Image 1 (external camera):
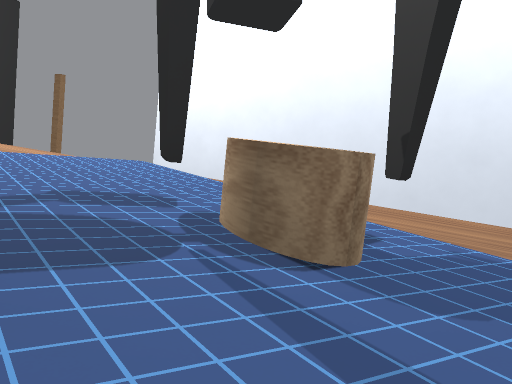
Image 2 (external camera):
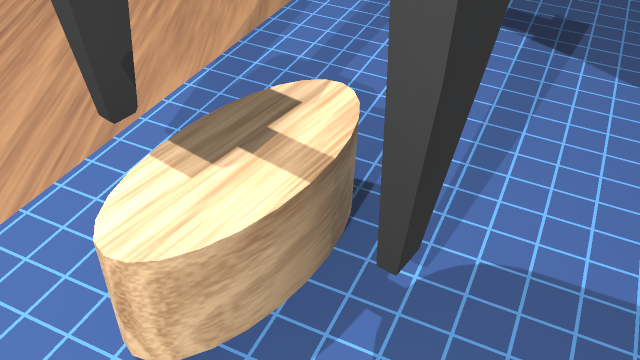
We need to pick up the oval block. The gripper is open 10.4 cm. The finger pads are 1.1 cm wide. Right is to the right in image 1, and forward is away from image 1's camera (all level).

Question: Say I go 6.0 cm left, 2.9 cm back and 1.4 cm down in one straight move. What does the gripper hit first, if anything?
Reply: The oval block
